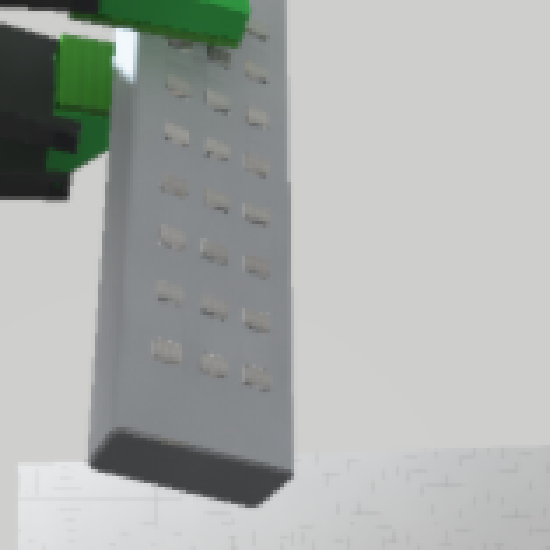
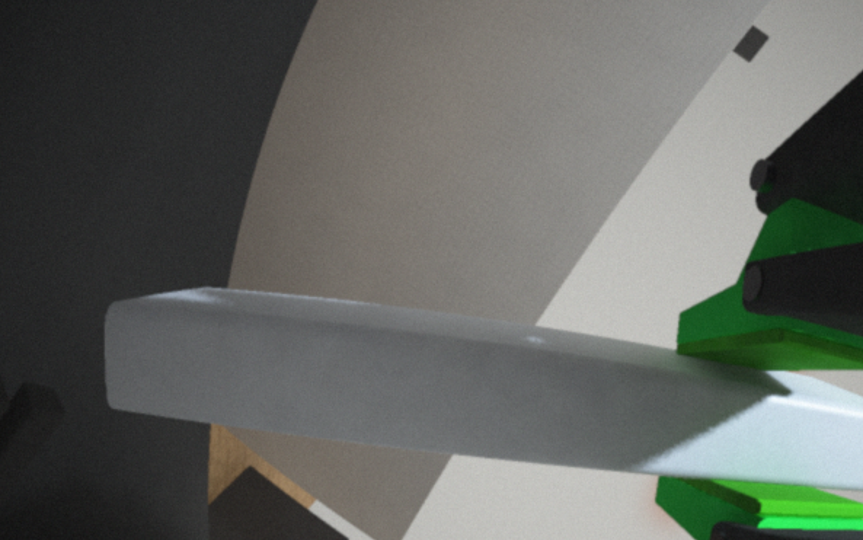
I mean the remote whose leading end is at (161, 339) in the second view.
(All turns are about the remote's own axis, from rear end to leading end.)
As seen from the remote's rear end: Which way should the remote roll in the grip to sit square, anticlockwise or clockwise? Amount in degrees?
12° clockwise
